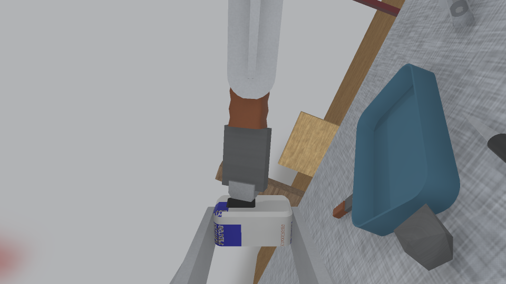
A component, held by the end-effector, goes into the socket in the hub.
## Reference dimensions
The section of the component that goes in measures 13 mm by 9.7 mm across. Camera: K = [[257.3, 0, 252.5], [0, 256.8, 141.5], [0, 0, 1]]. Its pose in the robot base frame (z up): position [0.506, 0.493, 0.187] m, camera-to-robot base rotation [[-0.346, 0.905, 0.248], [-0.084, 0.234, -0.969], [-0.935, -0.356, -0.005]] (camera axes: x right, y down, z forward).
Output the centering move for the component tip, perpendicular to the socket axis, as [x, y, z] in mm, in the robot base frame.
[0.6, -2.1, 1.6]
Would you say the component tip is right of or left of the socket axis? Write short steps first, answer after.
Tip at [244, 197], socket at [241, 202]
Gap along the axis ≈ 3.9 mm
Pushed straight in, it lands at [244, 204]
Its miss has a component of 2.8 px right
Scale that way ≈ 2.04 px/mm
Offset = 2.8 / 2.04 = 1.4 mm
So: Right
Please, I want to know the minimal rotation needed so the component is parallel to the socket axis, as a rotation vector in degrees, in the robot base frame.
[-2, 3, -5]
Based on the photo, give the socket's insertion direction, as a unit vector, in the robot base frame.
[0.94, -0.01, -0.35]
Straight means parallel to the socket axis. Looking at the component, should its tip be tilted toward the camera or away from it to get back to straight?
away
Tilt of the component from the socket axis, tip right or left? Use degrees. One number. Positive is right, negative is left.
-4
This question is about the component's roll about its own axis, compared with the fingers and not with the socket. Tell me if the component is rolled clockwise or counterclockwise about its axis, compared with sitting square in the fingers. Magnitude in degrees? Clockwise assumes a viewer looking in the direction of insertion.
20° clockwise
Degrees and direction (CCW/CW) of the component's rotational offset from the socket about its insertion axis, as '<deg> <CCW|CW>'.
20 CW
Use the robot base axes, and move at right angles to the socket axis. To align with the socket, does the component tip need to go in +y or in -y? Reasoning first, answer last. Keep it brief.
Move right ≈ -1.4 mm, along [-0.34, -0.13, -0.93]
Move away from the camera ≈ 2.3 mm, along [0.04, -0.99, 0.12]
y: -1.4 × -0.13 + 2.3 × -0.99 = -2.1 mm
So: -y
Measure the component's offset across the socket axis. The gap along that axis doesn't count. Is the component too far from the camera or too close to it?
Too close to the camera, by 2.3 mm.
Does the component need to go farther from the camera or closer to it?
Farther from the camera, by 2.3 mm.
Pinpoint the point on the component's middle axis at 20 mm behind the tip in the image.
[246, 156]
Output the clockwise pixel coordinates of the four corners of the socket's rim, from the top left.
[228, 197], [254, 197], [254, 207], [226, 207]
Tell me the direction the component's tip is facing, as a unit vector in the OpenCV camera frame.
[-0.06, 0.99, 0.16]
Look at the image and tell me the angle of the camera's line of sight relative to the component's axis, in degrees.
69
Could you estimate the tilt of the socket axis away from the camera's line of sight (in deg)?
63
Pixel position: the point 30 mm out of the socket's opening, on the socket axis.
[240, 143]
